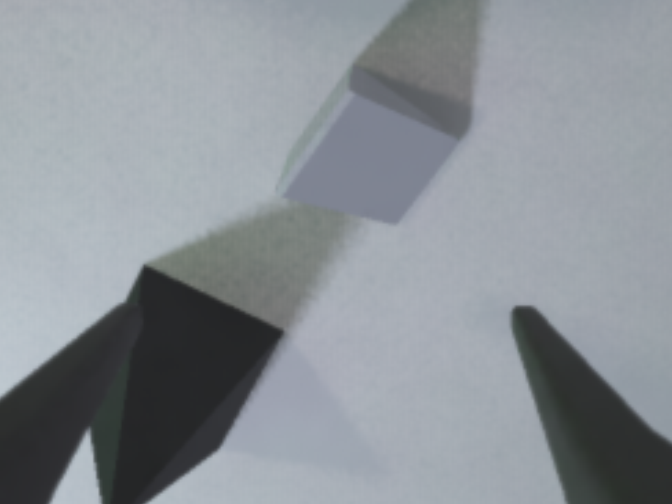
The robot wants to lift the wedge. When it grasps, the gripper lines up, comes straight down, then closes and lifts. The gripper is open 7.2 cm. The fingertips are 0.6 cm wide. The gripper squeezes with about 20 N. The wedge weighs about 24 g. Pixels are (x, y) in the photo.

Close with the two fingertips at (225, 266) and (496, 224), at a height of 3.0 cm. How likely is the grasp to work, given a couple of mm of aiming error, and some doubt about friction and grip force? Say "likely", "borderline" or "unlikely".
unlikely
